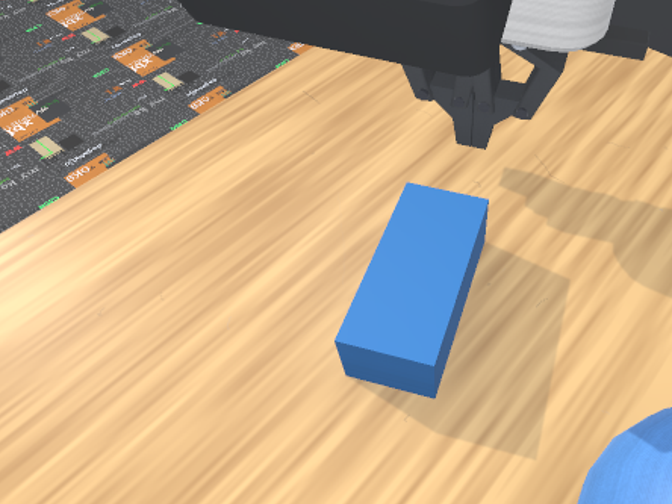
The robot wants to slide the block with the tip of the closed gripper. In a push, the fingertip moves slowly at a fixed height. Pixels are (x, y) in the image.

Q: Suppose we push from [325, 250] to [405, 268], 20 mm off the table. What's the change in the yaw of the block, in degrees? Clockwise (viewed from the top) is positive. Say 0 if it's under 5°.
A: 0
